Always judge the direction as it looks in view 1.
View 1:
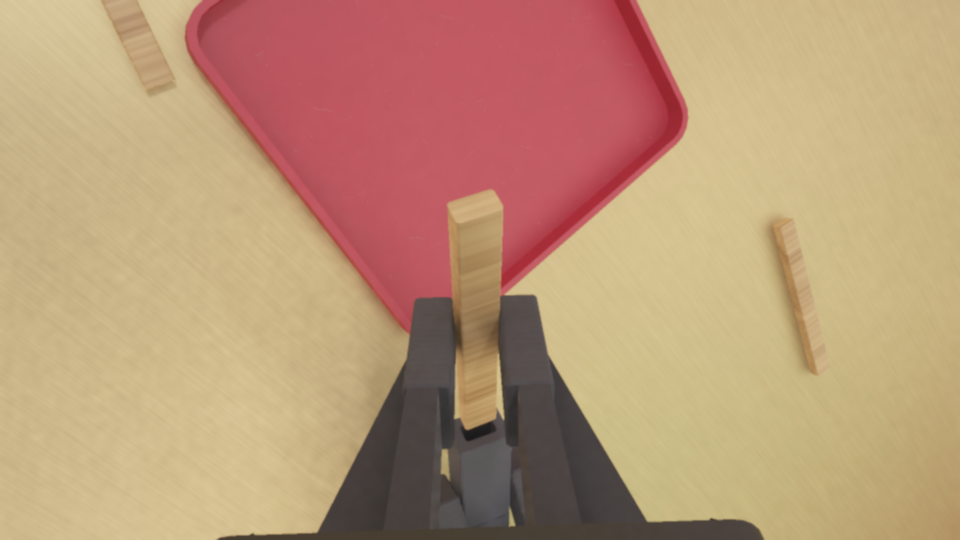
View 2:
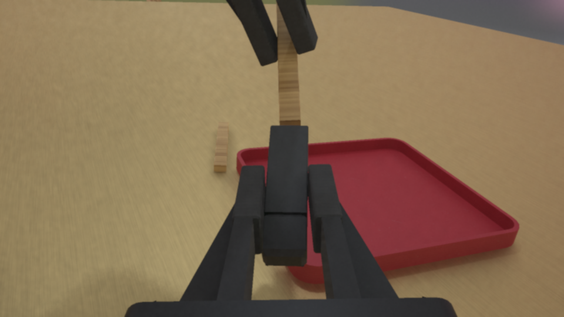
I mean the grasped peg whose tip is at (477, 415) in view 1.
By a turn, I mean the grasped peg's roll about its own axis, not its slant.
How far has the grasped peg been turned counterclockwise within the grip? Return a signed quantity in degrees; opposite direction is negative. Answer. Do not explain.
+21
